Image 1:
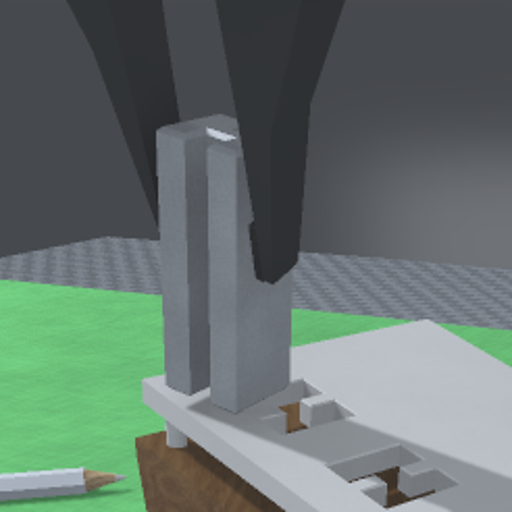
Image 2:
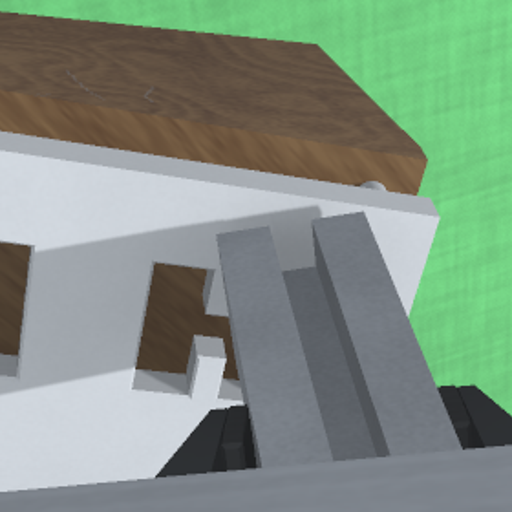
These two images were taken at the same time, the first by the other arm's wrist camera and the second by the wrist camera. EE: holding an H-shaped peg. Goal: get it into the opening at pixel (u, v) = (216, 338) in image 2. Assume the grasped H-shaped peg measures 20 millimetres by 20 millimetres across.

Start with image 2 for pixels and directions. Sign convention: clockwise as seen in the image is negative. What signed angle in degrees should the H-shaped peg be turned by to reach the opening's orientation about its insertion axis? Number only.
-19
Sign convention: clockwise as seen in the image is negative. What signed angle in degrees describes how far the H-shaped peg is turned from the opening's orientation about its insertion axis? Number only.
19
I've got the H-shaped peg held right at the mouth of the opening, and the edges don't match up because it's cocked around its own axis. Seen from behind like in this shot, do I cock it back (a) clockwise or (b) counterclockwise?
a
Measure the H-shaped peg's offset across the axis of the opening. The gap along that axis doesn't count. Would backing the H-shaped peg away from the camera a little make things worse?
No
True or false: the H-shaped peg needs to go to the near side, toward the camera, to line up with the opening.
False
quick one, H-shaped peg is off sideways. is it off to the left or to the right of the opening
to the right
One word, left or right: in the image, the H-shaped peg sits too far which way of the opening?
right
